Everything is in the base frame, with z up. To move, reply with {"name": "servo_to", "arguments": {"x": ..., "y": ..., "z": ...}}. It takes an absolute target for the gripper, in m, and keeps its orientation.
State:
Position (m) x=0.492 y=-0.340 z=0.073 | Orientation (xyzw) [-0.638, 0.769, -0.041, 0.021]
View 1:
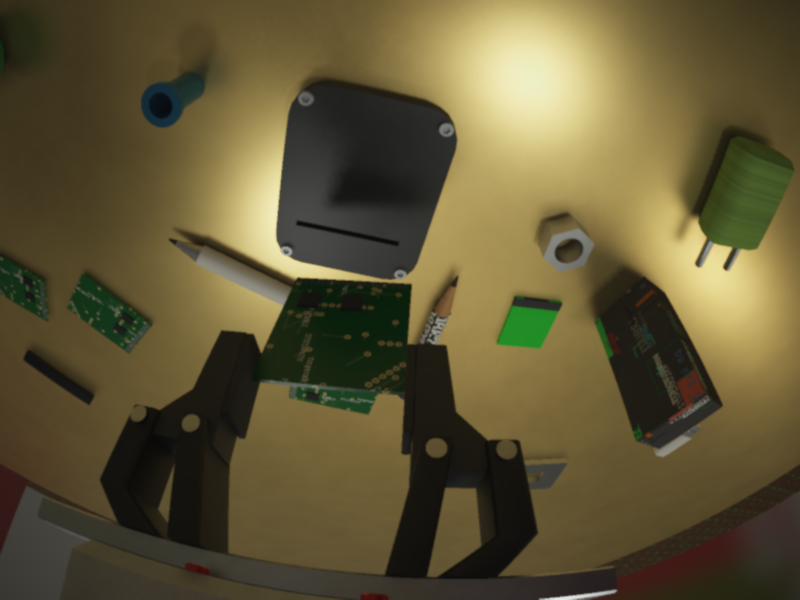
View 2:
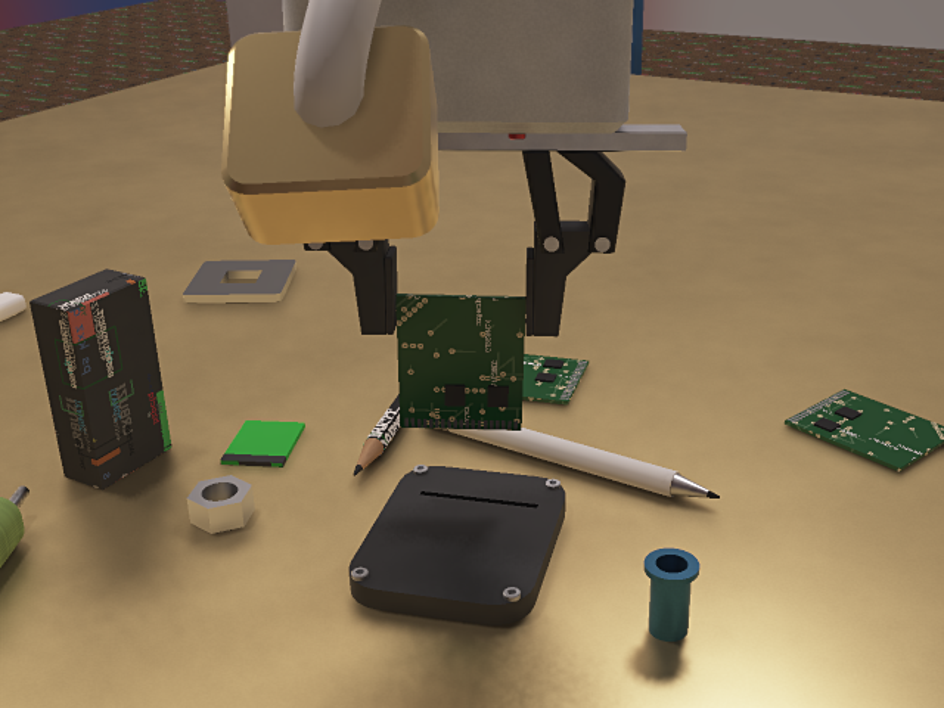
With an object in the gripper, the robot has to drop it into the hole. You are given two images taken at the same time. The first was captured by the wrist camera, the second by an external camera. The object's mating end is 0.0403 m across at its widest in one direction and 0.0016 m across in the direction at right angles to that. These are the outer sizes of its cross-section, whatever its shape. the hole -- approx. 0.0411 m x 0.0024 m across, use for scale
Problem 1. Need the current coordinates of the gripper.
x=0.492 y=-0.340 z=0.073

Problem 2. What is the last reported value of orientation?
[-0.638, 0.769, -0.041, 0.021]

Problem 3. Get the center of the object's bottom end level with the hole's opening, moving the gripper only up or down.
{"name": "servo_to", "arguments": {"x": 0.492, "y": -0.340, "z": 0.047}}
